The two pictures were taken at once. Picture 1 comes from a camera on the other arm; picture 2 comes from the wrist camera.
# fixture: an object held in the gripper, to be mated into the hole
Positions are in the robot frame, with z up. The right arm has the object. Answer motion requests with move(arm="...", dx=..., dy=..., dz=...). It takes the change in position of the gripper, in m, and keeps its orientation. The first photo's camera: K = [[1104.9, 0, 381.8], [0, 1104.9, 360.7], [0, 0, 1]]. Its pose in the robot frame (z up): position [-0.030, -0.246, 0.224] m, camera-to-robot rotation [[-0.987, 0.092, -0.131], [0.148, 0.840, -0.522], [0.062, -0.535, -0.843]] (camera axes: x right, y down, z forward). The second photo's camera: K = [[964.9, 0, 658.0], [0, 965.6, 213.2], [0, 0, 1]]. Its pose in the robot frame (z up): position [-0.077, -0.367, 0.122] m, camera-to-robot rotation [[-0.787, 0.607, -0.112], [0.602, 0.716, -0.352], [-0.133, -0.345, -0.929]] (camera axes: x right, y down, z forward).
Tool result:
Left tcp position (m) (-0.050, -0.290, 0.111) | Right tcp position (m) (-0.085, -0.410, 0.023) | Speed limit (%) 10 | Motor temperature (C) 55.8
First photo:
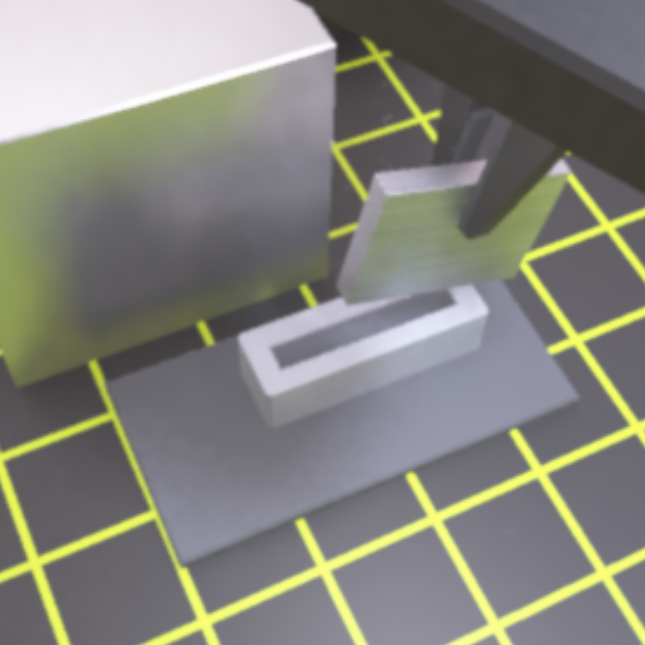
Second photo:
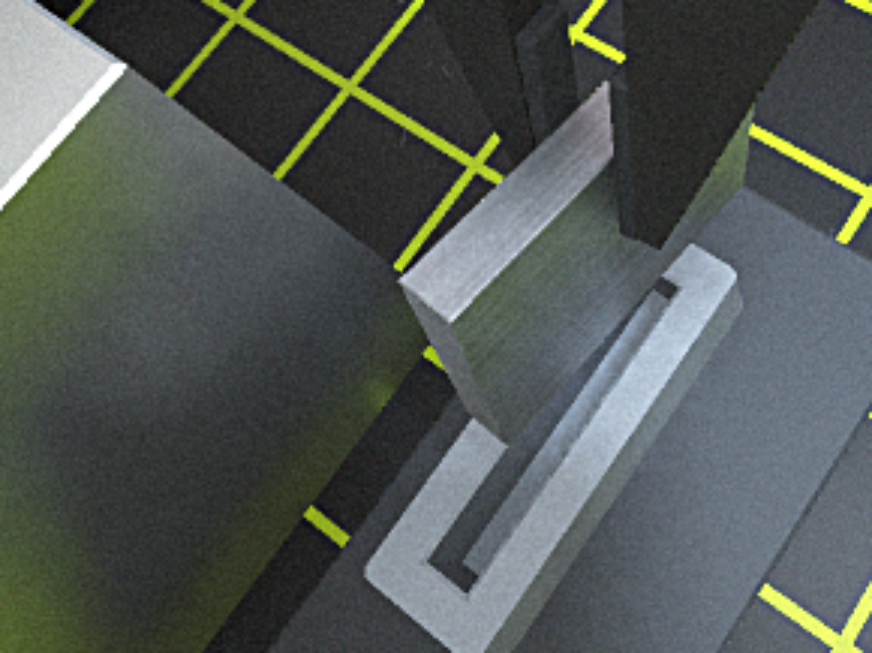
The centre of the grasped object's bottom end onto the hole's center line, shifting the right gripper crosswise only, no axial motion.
move(arm="right", dx=0.017, dy=0.007, dz=0.000)
